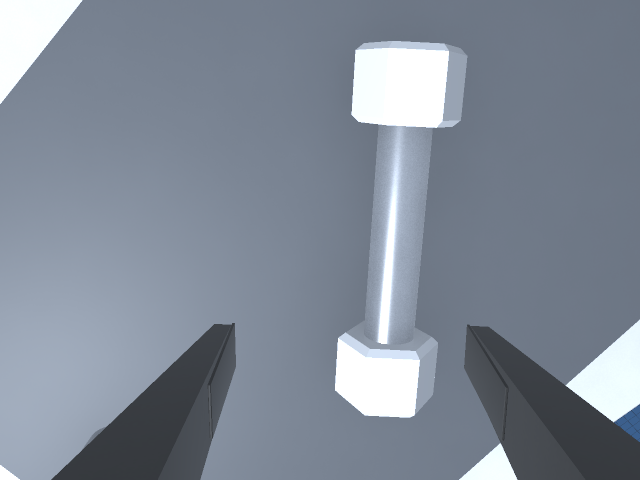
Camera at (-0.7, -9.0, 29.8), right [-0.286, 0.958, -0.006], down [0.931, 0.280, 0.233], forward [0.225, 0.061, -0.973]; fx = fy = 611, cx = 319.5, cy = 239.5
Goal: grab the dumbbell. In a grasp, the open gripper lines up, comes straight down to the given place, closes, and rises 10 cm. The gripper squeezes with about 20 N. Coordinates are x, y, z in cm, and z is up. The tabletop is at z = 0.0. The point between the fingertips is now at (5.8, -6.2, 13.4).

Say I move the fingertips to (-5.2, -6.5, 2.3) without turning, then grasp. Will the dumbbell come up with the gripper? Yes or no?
No

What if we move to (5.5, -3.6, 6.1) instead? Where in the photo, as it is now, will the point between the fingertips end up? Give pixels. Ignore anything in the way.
(406, 282)

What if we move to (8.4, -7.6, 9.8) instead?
(288, 359)
